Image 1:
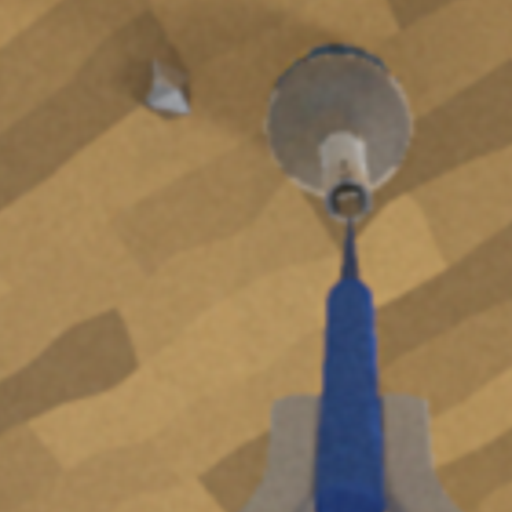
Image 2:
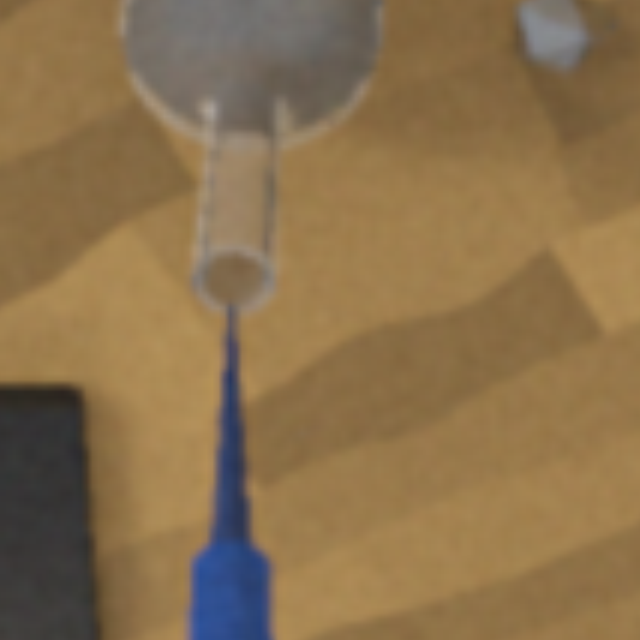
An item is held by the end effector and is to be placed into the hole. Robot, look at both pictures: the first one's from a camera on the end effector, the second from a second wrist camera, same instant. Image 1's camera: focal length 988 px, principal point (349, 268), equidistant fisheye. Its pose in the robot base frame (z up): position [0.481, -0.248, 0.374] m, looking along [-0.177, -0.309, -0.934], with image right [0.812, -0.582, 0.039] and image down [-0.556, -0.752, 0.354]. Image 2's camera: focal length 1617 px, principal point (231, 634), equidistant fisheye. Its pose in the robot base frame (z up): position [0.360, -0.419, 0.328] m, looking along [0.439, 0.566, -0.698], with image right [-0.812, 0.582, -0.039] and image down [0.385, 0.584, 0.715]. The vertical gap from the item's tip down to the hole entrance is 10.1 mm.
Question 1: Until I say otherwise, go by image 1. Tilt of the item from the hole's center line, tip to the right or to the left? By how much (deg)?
right, 2°
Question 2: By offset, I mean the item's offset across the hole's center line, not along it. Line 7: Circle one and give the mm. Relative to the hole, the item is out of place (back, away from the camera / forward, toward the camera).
Back, away from the camera, 2 mm
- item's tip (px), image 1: (349, 218)
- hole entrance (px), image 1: (348, 200)
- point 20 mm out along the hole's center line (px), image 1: (351, 224)
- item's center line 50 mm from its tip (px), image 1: (349, 291)
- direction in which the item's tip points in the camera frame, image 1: [0.00, -0.35, 0.94]
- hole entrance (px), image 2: (234, 280)
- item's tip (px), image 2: (231, 308)
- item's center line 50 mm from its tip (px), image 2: (231, 542)
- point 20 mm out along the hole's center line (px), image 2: (229, 358)
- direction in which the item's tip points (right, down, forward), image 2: [0.00, -0.72, 0.70]
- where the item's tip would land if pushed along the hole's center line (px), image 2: (234, 271)
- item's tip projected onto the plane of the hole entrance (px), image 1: (348, 207)
